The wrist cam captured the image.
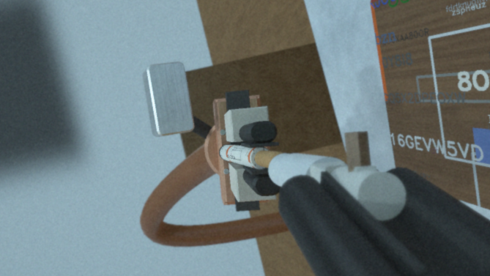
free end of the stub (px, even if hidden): (280, 161)
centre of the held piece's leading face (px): (284, 170)
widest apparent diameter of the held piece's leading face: 33 px
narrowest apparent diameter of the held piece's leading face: 33 px
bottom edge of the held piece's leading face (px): (281, 186)
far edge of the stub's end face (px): (285, 162)
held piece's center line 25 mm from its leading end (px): (307, 176)
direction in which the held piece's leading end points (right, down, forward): [0.00, 0.02, 1.00]
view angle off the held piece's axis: 19°
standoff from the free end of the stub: 11 mm
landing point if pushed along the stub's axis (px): (276, 168)
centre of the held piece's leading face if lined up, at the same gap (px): (289, 162)

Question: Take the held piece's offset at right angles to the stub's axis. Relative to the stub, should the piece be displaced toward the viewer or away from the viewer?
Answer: Away from the viewer

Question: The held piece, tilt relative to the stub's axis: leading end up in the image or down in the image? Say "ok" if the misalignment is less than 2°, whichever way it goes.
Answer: ok

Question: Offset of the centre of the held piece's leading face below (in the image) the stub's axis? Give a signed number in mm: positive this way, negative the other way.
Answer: 4

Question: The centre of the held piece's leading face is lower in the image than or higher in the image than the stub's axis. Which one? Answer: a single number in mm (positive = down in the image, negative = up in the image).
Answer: 4

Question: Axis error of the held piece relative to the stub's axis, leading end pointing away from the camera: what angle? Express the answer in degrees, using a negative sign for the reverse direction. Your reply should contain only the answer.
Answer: 2

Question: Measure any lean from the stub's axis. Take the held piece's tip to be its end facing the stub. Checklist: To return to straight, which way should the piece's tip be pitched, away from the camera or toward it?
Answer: The tip should be pitched 2° toward the camera.
